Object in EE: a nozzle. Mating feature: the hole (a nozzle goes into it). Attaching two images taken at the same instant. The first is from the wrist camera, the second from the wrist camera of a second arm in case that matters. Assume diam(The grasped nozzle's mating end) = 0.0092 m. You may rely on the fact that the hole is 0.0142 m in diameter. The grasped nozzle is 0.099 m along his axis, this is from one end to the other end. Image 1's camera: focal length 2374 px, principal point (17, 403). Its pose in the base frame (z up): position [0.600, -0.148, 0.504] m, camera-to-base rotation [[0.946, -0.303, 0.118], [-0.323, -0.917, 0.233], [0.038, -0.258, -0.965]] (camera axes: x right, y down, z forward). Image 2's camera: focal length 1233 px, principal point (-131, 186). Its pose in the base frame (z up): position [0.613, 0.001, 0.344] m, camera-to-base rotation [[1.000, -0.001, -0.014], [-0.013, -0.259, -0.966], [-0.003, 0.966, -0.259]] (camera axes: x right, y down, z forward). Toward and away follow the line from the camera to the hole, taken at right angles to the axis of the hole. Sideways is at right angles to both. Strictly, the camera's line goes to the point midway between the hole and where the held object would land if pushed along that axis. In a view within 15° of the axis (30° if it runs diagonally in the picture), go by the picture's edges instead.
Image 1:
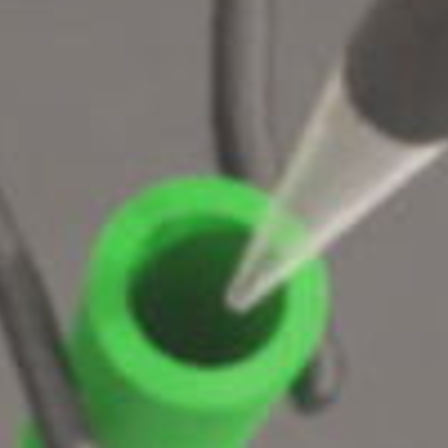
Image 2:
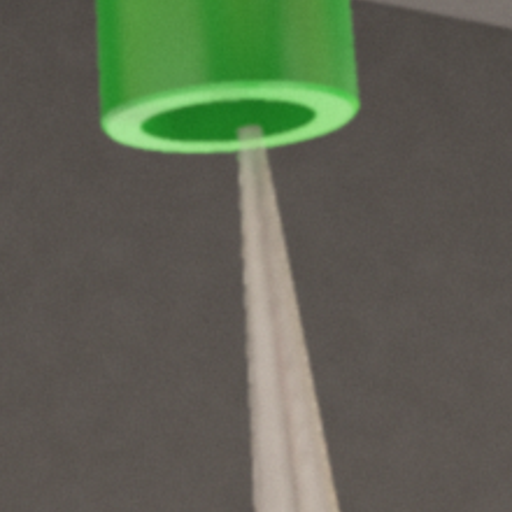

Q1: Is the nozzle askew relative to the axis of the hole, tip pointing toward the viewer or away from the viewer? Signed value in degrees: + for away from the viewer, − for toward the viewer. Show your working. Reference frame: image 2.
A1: If it were straight, the nozzle would be seen about 76° from end-on
It's seen about 78° from end-on
Its tail end leans 78 - 76 = 2° away from the viewer, so its tip points toward the viewer
Final answer: -2

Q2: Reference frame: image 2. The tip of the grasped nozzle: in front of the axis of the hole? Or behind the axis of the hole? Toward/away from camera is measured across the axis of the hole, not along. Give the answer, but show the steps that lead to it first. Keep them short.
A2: Image 2: tip at (249, 129), hole at (226, 122)
Image 1: tip at (238, 298), hole at (207, 290)
Let g be the gap along the axis, d the offset away from image 2's camera, and s the offset to the right in image 2
s ≈ 1.7 mm
In image 2 it looks 0.7 mm out along the axis: 0.97 g + 0.25 d = 0.7
In image 1 it looks 2.7 mm across the axis (right is positive): 0.88 d + 0.47 s = 2.7
Solving: g = 0.2 mm, d = 2.2 mm
Final answer: Behind
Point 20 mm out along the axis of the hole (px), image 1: (241, 222)
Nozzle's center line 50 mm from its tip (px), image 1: (397, 97)
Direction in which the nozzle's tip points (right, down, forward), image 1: [-0.12, 0.22, 0.97]
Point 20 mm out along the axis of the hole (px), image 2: (242, 365)
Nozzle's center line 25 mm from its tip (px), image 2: (286, 431)
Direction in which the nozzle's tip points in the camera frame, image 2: [-0.06, -0.98, 0.20]
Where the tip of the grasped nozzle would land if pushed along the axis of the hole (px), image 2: (248, 127)
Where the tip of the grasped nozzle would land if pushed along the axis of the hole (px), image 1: (237, 299)

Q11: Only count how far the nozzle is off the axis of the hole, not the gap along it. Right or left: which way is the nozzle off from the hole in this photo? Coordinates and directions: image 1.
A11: It's off to the right.

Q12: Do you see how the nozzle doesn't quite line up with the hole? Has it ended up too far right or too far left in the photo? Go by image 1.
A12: It's ended up too far right.
